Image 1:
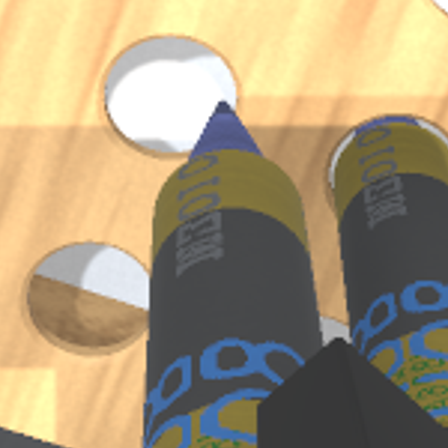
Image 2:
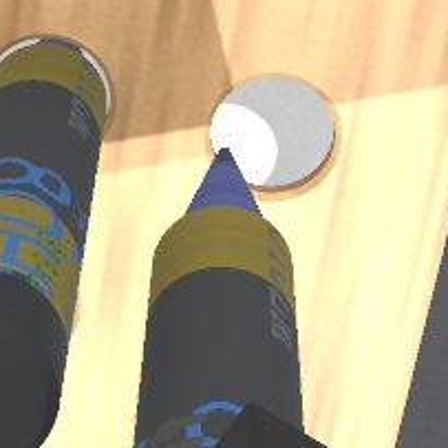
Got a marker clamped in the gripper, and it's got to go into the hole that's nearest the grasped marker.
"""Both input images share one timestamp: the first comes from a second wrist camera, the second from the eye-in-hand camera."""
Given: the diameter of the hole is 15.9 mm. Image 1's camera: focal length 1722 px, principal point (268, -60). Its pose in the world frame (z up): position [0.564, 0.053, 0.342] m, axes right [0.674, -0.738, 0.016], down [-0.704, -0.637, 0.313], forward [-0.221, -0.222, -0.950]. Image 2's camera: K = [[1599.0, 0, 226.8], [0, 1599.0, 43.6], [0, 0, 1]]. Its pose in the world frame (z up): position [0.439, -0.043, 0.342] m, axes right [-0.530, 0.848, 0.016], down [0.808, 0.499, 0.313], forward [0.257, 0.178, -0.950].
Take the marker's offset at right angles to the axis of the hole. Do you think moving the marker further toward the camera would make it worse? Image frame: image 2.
No
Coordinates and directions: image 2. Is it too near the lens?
No
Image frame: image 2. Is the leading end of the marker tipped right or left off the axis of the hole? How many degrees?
1° right
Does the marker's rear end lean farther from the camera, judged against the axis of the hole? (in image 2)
Yes
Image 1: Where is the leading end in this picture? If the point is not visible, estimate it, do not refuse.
(222, 106)
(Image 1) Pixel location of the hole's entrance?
(170, 102)
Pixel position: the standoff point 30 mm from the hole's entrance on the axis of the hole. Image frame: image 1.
(158, 220)
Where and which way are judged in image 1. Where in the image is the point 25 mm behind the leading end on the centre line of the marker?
(227, 196)
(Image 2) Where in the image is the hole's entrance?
(273, 137)
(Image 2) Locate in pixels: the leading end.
(224, 152)
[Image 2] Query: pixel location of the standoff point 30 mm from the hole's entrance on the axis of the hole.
(285, 239)
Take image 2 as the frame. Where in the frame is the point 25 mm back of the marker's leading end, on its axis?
(223, 245)
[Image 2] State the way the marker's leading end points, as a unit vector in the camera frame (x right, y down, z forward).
[0.01, -0.35, 0.94]
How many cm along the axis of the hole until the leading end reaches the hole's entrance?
0.16 cm
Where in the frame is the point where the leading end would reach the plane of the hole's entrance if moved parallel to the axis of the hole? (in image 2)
(224, 147)
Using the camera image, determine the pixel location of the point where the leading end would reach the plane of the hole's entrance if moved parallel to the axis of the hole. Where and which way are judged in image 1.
(223, 101)
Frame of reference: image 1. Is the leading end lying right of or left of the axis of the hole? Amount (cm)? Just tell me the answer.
0.63 cm right
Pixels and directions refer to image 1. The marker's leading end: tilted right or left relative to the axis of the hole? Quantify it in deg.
1° left
